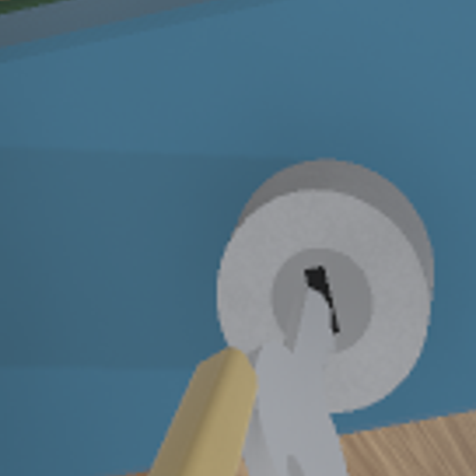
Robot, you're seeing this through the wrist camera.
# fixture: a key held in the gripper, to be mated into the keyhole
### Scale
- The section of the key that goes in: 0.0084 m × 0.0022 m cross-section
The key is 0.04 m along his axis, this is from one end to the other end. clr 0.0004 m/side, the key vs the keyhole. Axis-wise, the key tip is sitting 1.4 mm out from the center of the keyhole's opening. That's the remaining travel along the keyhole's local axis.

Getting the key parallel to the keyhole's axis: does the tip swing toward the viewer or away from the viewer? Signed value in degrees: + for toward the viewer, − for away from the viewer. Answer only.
-1
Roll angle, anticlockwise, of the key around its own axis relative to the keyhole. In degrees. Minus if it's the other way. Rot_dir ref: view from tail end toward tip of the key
17
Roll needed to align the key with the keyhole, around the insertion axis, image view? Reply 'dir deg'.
cw 17
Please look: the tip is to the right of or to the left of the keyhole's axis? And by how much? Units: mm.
0.0 mm
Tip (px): (320, 306)
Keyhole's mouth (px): (321, 300)
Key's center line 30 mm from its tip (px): (290, 450)
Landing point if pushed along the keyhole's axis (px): (321, 300)
